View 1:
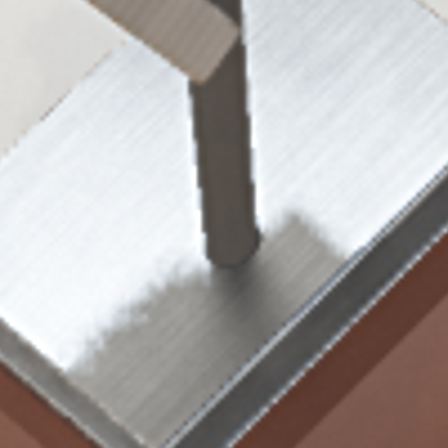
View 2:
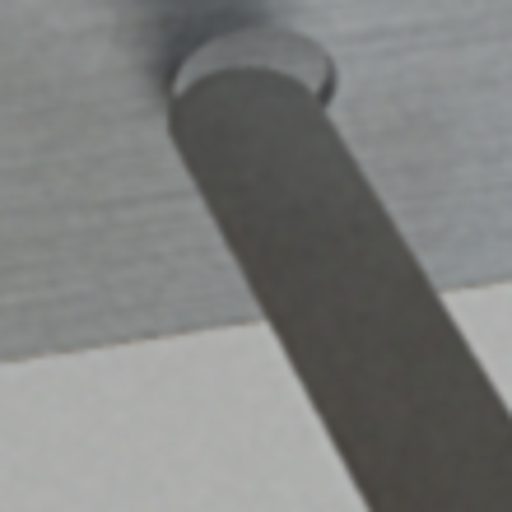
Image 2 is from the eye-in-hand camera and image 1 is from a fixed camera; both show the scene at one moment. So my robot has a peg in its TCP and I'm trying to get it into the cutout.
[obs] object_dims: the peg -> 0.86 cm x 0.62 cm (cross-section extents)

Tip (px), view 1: (231, 244)
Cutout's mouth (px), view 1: (235, 244)
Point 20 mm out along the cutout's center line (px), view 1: (224, 178)
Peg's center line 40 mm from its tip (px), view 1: (218, 94)
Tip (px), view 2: (246, 121)
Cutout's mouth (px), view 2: (257, 86)
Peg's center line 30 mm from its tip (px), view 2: (418, 421)
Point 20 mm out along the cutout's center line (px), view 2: (344, 275)
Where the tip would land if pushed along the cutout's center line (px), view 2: (236, 99)
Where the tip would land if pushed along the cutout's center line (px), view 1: (232, 252)
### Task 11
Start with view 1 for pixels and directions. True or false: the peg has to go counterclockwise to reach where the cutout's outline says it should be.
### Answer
True.
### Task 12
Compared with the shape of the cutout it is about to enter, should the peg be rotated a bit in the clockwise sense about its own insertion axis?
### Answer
No
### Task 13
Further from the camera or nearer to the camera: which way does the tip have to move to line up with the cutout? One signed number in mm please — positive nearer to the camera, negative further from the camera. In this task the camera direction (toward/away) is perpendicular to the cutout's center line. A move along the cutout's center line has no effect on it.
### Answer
-1.2
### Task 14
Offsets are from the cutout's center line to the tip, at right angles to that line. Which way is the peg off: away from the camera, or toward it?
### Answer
toward
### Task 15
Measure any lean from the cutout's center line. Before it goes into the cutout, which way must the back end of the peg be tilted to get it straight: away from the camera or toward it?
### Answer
The back end must be tilted 2° toward the camera.
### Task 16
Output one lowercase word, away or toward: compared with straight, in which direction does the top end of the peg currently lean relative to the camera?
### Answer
away
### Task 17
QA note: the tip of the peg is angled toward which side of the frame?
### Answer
Left
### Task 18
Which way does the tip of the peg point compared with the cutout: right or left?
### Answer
Left
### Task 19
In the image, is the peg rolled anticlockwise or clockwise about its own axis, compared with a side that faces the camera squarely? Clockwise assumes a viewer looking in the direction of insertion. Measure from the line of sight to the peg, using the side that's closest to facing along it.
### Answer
Anticlockwise
